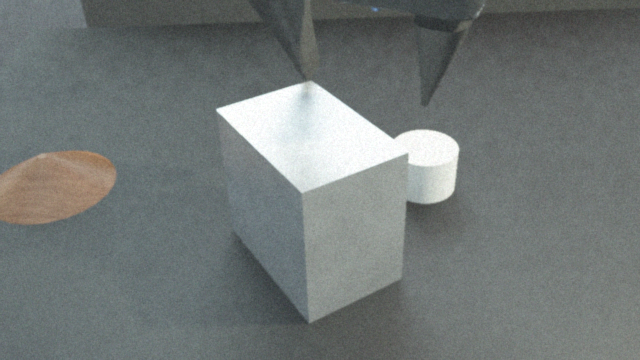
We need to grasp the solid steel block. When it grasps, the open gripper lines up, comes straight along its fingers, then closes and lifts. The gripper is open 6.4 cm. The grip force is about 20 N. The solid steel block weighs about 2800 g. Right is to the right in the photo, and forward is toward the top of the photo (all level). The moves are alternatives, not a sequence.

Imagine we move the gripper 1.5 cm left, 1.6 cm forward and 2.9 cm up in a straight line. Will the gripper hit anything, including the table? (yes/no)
no

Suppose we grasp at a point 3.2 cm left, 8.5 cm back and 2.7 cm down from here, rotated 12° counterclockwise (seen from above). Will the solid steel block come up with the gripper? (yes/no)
no

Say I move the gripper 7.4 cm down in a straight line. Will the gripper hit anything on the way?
Yes

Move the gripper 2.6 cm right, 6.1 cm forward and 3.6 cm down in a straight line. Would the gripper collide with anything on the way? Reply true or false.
false

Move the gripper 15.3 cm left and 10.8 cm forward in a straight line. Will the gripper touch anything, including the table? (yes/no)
no
